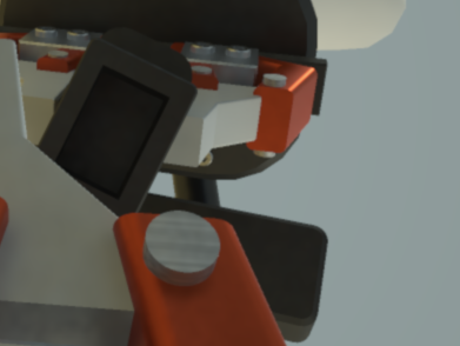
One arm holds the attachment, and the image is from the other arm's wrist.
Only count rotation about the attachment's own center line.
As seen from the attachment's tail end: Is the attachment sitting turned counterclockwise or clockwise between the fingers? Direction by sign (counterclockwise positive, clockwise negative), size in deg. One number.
19
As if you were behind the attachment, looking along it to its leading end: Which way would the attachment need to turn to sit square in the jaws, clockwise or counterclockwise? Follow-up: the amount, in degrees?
Clockwise, 19°
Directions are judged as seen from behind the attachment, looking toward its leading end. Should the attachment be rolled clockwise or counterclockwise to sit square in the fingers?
Clockwise
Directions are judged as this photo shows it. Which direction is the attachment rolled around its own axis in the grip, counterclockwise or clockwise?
Clockwise
